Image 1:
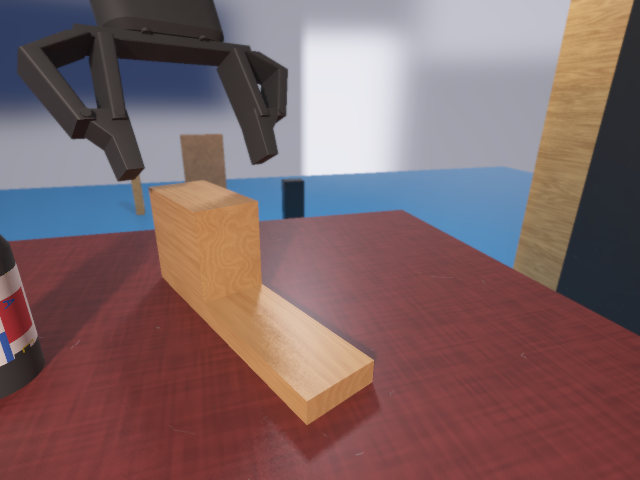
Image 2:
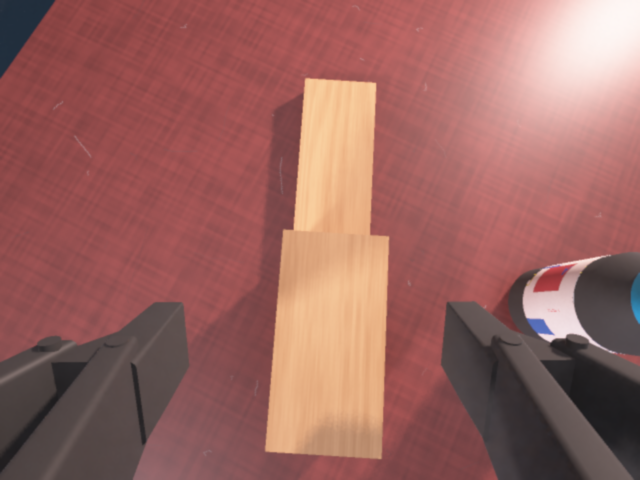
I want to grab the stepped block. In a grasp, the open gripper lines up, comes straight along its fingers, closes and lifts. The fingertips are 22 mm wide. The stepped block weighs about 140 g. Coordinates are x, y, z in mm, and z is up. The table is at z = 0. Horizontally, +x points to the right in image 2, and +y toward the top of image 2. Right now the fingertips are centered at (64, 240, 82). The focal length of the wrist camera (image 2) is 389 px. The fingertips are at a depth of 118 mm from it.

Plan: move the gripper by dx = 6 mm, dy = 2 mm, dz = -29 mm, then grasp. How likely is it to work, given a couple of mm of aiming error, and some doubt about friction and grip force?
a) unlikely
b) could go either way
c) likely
c

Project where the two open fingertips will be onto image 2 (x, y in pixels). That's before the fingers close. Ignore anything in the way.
(227, 324) and (433, 323)

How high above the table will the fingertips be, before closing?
53 mm
